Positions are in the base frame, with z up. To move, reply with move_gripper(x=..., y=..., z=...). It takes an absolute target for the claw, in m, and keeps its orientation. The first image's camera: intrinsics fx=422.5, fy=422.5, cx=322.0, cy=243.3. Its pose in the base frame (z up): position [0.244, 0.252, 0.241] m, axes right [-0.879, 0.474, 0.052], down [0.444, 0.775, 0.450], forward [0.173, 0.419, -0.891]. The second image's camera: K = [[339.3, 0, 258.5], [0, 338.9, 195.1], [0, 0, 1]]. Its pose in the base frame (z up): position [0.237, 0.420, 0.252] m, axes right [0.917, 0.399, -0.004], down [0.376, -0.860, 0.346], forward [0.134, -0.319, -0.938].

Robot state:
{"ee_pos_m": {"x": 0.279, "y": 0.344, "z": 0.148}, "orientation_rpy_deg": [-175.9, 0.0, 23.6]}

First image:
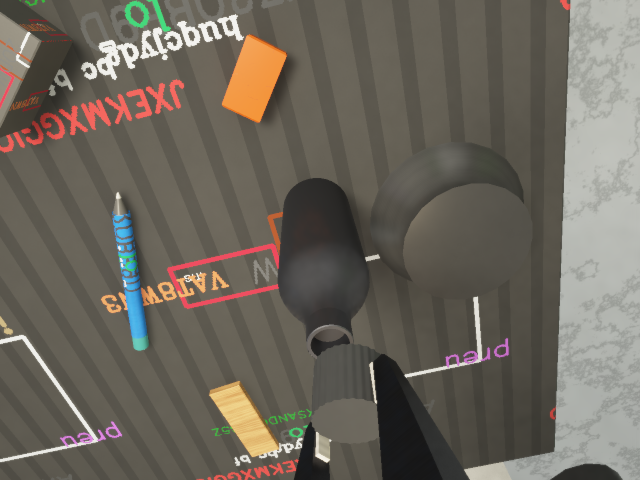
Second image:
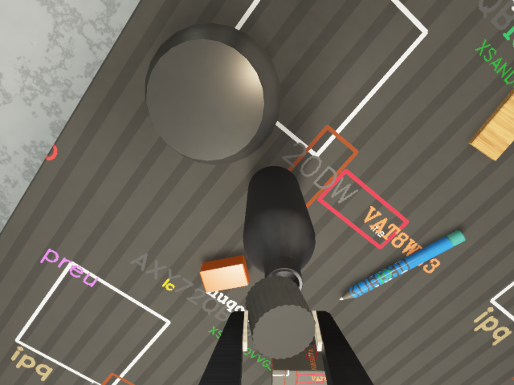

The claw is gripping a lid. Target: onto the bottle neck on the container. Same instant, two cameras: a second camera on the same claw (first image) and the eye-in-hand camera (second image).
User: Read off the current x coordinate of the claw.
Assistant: 0.279 m

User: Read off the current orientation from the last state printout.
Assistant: [-175.9, 0.0, 23.6]

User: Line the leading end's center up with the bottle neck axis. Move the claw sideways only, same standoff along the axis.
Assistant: move_gripper(x=0.285, y=0.344, z=0.148)

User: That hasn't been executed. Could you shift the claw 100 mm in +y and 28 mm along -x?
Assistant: move_gripper(x=0.251, y=0.444, z=0.148)
